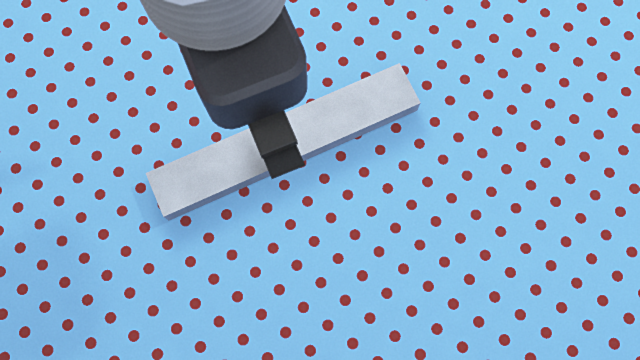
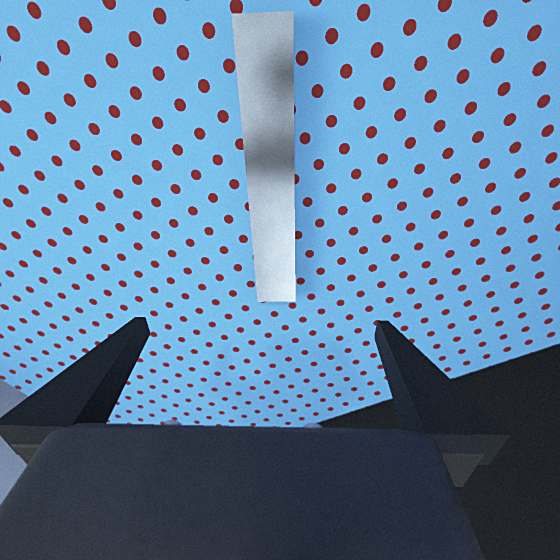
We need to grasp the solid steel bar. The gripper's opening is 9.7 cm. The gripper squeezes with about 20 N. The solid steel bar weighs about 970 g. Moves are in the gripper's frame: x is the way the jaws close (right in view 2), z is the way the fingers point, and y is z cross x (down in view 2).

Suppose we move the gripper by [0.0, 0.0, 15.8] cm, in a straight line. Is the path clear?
No

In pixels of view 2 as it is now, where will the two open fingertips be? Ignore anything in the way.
[218, 202] and [331, 203]
